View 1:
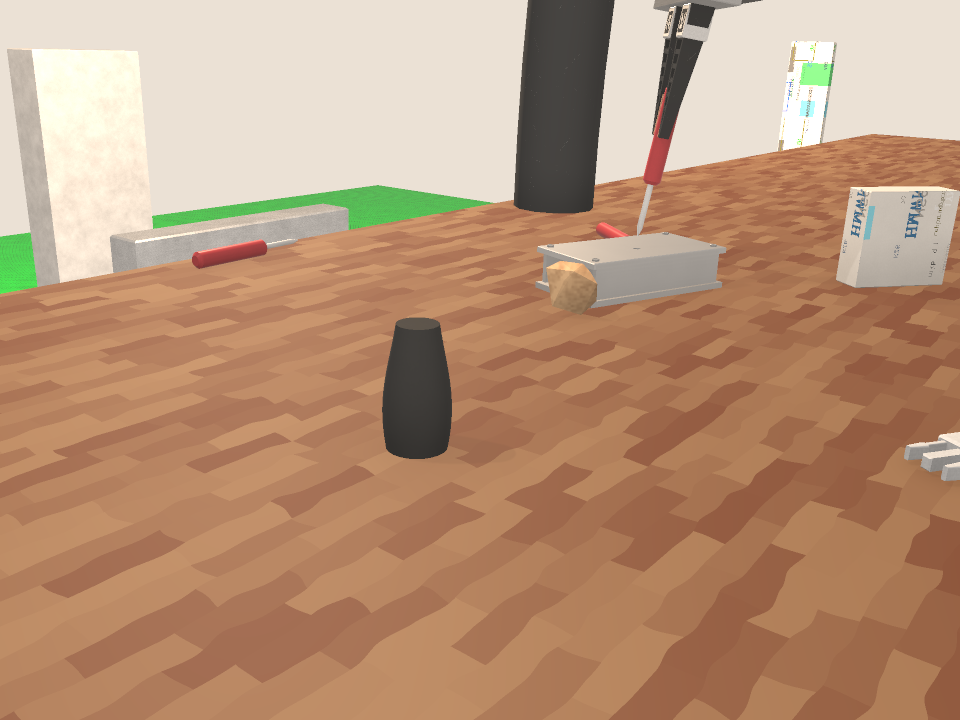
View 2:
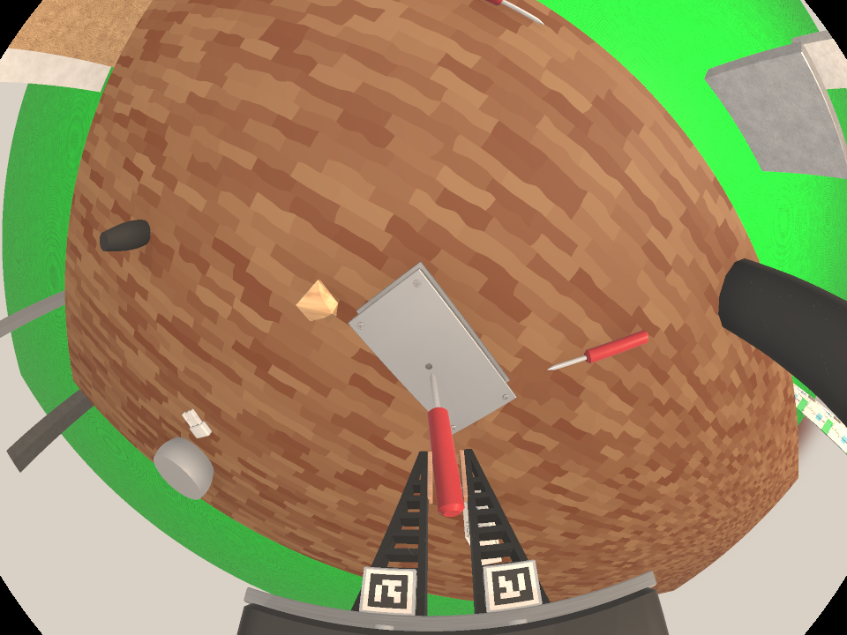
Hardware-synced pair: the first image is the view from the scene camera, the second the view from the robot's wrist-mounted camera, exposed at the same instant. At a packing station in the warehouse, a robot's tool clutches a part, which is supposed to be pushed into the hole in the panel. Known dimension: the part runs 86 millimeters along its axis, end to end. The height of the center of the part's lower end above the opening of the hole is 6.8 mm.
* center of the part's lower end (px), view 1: (637, 236)
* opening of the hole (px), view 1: (636, 248)
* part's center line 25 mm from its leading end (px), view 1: (648, 194)
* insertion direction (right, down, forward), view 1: [-0.03, 0.95, 0.32]
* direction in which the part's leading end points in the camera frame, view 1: [-0.21, 0.95, 0.24]
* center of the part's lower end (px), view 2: (431, 372)
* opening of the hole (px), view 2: (428, 366)
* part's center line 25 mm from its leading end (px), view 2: (436, 403)
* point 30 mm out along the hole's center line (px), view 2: (428, 395)
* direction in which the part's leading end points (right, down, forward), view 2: [-0.07, -0.50, 0.86]
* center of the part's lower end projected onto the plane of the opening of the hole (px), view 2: (431, 366)
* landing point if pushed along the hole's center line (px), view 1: (636, 247)
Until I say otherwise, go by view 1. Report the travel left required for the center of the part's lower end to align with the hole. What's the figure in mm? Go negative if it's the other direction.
-0.1
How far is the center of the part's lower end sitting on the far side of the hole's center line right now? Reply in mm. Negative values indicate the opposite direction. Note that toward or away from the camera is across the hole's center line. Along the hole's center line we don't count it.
1.8
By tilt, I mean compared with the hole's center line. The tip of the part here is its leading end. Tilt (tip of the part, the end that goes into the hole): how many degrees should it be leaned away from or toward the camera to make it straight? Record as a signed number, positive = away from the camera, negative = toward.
7°
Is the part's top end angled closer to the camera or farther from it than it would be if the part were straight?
It's angled farther from the camera.
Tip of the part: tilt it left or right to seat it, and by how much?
Right by 9°
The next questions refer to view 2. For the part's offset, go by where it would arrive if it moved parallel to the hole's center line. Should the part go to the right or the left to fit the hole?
It should go to the left.
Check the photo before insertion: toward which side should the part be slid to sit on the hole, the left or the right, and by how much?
The left, 1.8 mm
